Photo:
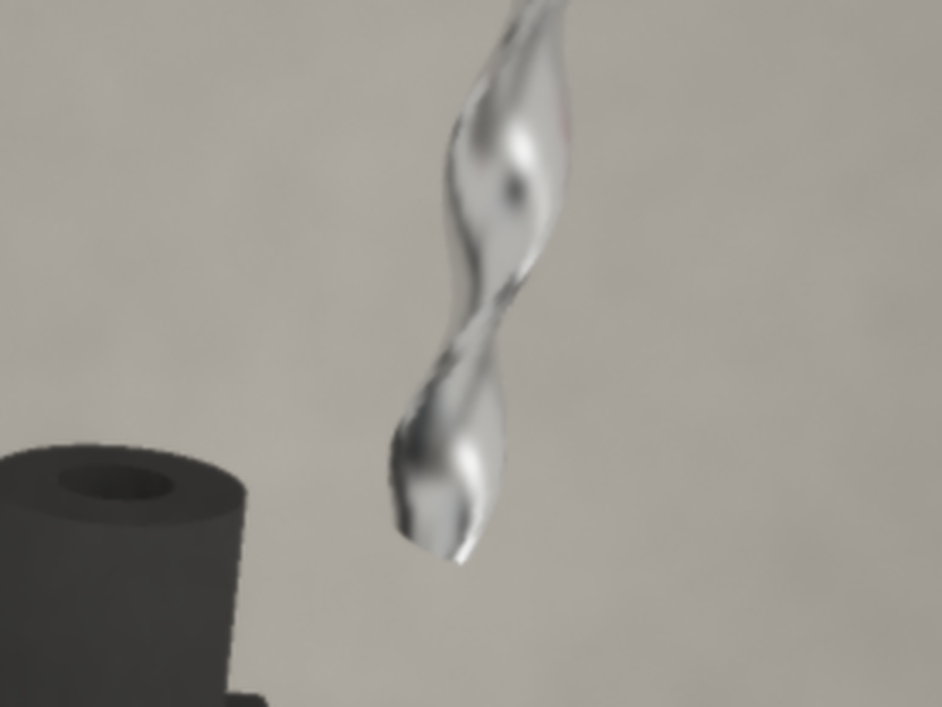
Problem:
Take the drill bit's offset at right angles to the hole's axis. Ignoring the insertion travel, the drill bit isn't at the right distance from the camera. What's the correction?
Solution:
Move it farther from the camera.

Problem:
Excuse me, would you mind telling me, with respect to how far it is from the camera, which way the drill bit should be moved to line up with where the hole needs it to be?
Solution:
Farther from the camera

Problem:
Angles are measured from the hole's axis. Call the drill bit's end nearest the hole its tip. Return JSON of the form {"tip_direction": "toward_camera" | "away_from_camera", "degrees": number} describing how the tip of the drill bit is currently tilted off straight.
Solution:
{"tip_direction": "away_from_camera", "degrees": 2}

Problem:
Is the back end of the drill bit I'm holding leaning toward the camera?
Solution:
Yes.

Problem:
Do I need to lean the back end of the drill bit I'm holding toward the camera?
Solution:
No.

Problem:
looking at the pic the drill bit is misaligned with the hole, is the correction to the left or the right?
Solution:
to the left

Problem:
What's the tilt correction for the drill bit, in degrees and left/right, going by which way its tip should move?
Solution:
2° right

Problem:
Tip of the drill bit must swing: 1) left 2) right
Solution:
2

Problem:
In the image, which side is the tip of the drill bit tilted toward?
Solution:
Left
